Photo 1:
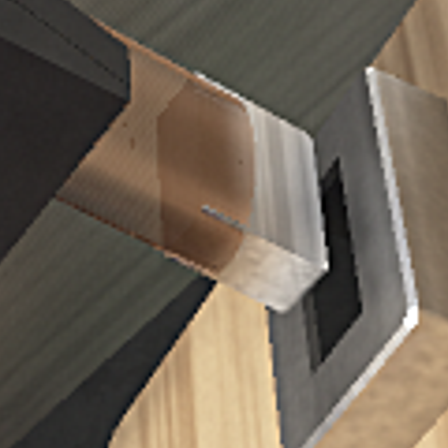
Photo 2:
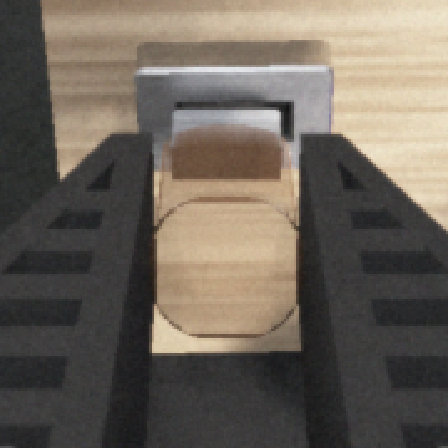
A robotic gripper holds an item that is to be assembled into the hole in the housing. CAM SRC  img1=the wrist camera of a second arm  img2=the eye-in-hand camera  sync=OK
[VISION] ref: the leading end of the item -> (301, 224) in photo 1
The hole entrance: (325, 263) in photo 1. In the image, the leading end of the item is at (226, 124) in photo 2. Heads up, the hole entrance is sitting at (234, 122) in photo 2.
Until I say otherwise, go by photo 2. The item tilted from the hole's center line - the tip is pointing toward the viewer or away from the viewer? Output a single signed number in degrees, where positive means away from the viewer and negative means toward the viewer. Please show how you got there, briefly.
Tip at (226, 124)
30 mm back along its center line: (226, 280)
If it were straight, that would be at (229, 309)
The difference has a component of 27.4 px toward the viewer
At about 7.67 px/mm, that's 27.4 / 7.67 = 3.6 mm
Its rear end leans asin(3.6 / 30) = 7° that way, so its tip points away from the viewer
=> 7
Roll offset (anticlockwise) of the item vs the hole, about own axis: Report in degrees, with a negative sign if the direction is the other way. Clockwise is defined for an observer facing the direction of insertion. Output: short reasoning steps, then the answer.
Across its tip, its midline runs from (176, 124) to (276, 124)
Matched to the hole, that would run from (176, 125) to (276, 124)
So it's rolled about 1° clockwise
=> -1
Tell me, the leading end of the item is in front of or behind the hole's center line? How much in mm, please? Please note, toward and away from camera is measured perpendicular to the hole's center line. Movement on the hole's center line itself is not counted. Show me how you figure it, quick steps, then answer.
Photo 2: tip at (226, 124), hole at (234, 122)
Photo 1: tip at (301, 224), hole at (325, 263)
Let g be the gap along the axis, d the offset away from photo 2's camera, and s the offset to the right in photo 2
s ≈ -1.0 mm
In photo 2 it looks 0.3 mm out along the axis: 0.59 g + 0.81 d = 0.3
In photo 1 it looks 2.2 mm out along the axis: 0.91 g + 0.24 d - 0.33 s = 2.2
Solving: g = 2.4 mm, d = -1.4 mm
=> 1.4 mm in front
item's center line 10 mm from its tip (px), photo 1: (164, 153)
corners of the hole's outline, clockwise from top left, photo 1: (335, 166), (357, 311), (315, 365), (296, 220)
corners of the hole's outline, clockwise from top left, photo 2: (179, 105), (289, 104), (289, 138), (180, 139)
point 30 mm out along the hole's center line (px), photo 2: (239, 301)
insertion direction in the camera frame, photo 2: [-0.01, -0.53, 0.85]
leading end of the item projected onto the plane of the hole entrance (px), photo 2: (226, 112)
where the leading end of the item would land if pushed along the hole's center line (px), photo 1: (335, 237)
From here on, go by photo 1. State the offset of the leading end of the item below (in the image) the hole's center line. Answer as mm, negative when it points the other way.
-1.7
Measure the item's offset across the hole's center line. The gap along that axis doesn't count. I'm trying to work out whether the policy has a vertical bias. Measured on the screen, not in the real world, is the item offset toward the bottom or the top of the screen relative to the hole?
Top
